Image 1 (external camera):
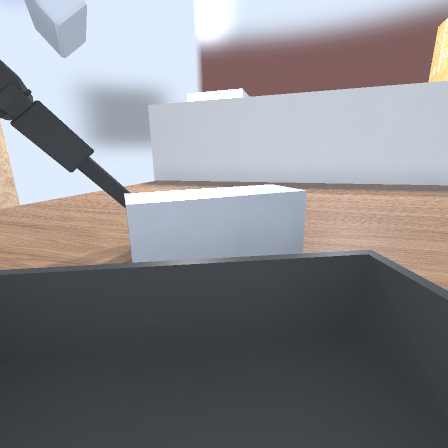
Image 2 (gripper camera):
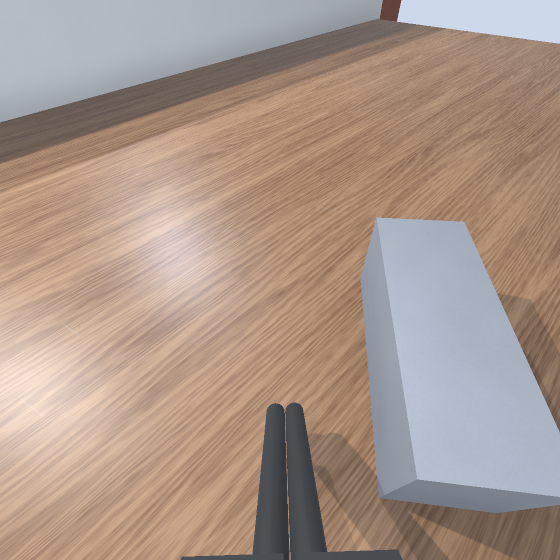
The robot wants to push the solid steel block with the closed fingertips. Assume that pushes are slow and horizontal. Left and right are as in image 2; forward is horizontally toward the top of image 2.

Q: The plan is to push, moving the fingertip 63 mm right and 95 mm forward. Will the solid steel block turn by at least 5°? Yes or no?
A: Yes
